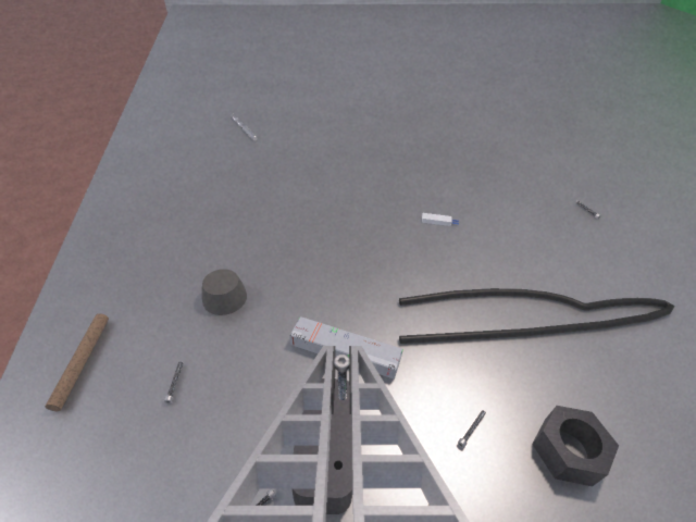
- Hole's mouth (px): (338, 465)
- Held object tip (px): (342, 396)
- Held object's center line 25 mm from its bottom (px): (341, 361)
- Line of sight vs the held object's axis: 24°
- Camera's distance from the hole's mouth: 20.9 cm
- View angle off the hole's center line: 19°
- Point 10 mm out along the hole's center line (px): (338, 456)
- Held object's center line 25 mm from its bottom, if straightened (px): (345, 356)
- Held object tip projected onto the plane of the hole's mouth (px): (338, 465)
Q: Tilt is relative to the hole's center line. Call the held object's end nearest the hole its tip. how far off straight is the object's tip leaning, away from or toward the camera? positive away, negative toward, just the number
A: +4°
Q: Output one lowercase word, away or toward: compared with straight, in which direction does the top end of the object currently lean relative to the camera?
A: toward
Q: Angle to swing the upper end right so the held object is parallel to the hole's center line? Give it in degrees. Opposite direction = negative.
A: 2
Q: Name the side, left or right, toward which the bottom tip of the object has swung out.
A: right
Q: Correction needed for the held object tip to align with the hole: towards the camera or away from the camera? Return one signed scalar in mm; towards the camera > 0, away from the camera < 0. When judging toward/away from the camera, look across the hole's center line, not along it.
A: -0.3
